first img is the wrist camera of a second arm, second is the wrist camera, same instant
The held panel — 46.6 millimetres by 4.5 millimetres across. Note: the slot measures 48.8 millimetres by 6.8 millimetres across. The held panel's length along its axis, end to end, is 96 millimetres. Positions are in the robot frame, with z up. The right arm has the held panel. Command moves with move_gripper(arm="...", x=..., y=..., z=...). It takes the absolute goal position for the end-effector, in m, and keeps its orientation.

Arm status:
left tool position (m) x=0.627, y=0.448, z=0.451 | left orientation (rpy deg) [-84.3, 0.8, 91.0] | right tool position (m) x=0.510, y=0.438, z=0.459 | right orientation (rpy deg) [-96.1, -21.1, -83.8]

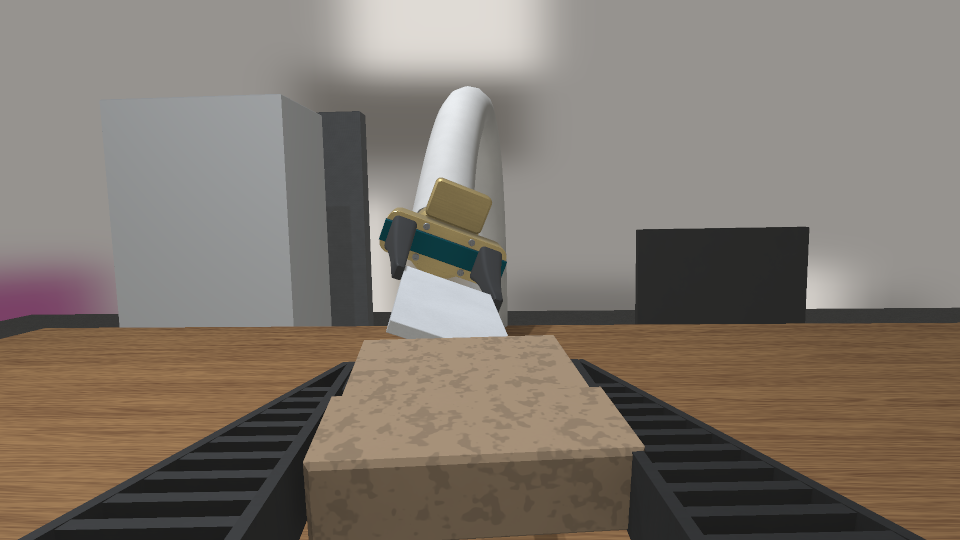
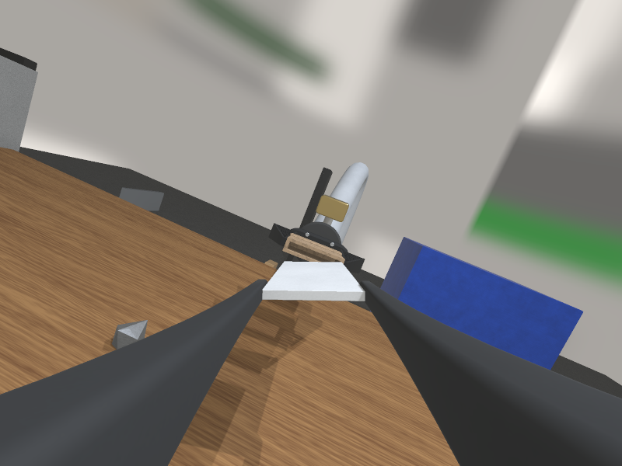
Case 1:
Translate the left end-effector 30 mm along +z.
move_gripper(arm="left", x=0.627, y=0.448, z=0.481)
